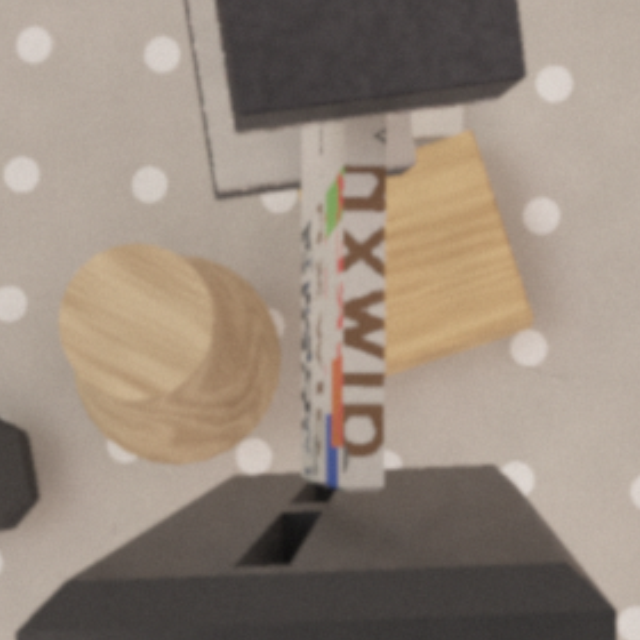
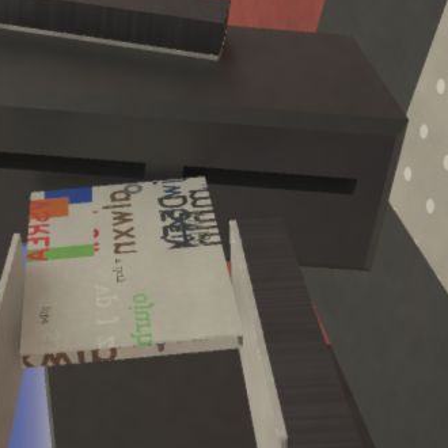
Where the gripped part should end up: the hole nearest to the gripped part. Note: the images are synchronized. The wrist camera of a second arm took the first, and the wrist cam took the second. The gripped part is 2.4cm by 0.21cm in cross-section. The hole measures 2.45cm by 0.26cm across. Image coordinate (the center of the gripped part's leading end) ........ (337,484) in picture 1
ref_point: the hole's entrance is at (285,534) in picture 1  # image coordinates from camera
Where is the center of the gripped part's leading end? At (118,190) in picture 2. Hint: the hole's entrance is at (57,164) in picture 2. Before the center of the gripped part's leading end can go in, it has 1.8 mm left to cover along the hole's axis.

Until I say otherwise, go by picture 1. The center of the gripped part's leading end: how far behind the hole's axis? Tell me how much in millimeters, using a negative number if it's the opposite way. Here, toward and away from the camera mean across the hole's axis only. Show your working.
Picture 1: leading end at (337,484), hole at (285,534)
Picture 2: leading end at (118,190), hole at (57,164)
Let g be the gap along the axis, d the offset away from picture 1's camera, and s the offset to the right in picture 1
s ≈ 3.0 mm
In picture 1 it looks 2.8 mm out along the axis: 0.99 g + 0.11 d = 2.8
In picture 2 it looks 8.9 mm across the axis (right is positive): 0.99 d + 0.14 s = 8.9
Solving: g = 1.9 mm, d = 8.6 mm
Final answer: +8.6
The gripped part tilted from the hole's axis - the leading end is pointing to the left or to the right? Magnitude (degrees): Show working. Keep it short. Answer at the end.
Leading end at (337,484)
20 mm back along its center line: (338,129)
If it were straight, that would be at (320,126)
The difference has a component of 18.2 px to the right
At about 17.79 px/mm, that's 18.2 / 17.79 = 1.0 mm
Its tail end leans asin(1.0 / 20) = 3° that way, so its leading end points to the left
Final answer: left, 3°
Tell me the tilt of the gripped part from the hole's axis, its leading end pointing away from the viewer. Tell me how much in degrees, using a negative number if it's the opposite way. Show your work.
Leading end at (337,484)
20 mm back along its center line: (338,129)
If it were straight, that would be at (320,126)
The difference has a component of 2.9 px away from the viewer
At about 2.8 px/mm, that's 2.9 / 2.8 = 1.0 mm
Its tail end leans asin(1.0 / 20) = 3° that way, so its leading end points toward the viewer
Final answer: -3
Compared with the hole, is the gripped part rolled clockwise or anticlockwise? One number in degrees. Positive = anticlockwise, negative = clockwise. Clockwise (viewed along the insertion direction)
+9
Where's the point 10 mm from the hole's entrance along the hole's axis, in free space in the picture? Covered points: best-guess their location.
(274,341)
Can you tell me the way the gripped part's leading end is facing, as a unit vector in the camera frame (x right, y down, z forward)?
[-0.01, 0.99, 0.12]
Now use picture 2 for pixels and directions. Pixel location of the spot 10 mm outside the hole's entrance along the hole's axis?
(52,200)
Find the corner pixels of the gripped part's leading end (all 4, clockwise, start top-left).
(31,191), (204,176), (204,188), (33,204)
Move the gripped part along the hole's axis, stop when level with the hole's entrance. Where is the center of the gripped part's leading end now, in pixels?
(118,183)
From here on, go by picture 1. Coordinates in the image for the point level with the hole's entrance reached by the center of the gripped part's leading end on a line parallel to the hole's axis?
(338,515)
